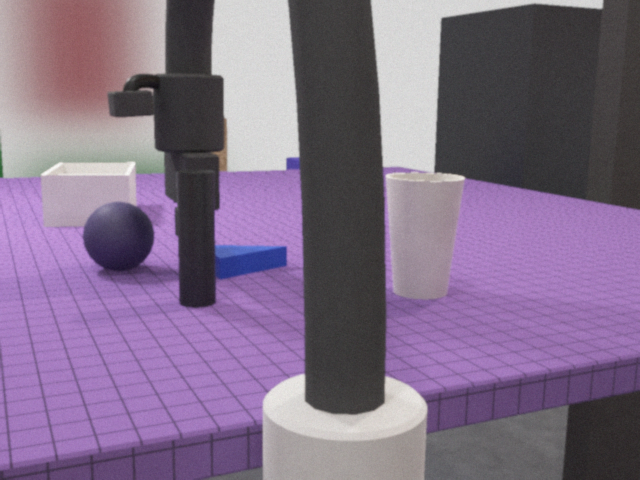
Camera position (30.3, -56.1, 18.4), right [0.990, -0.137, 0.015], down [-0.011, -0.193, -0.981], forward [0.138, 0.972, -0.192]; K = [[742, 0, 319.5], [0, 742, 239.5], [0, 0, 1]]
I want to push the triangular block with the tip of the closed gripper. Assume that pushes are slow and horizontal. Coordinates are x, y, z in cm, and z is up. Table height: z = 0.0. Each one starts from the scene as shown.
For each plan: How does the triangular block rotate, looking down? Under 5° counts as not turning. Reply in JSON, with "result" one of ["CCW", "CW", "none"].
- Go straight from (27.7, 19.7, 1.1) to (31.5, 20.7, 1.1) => {"result": "none"}
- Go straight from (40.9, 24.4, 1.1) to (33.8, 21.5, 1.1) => {"result": "CW"}
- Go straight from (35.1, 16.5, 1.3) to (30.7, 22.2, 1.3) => {"result": "CW"}
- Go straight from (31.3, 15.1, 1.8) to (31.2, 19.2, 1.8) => {"result": "CW"}
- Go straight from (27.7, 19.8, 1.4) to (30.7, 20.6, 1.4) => {"result": "none"}
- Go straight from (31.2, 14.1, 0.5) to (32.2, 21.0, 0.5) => {"result": "CW"}
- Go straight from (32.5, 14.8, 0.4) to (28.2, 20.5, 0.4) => {"result": "CW"}
